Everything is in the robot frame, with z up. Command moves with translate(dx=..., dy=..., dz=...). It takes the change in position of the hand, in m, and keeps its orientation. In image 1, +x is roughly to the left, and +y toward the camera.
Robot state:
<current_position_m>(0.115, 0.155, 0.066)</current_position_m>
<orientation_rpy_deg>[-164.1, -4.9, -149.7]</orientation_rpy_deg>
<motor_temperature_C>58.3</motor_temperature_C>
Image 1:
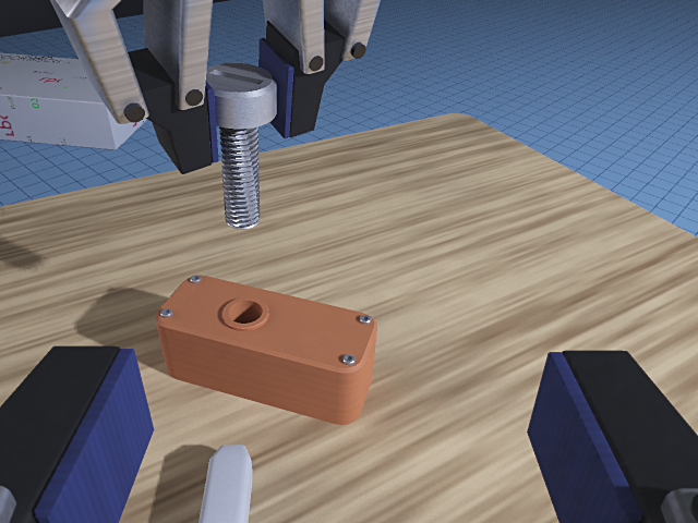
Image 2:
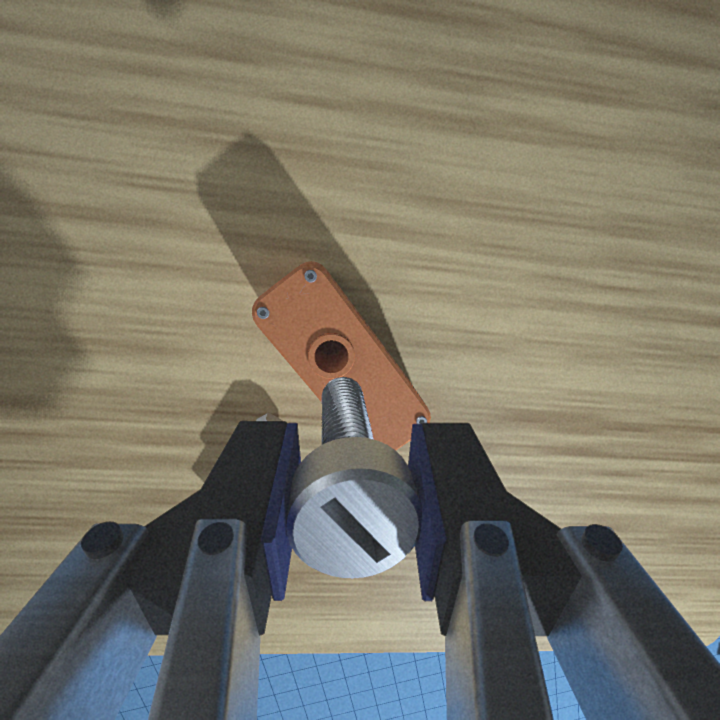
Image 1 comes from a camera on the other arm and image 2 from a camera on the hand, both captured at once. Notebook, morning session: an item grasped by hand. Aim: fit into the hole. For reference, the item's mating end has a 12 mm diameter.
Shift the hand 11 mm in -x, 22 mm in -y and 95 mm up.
translate(dx=-0.011, dy=-0.022, dz=0.095)
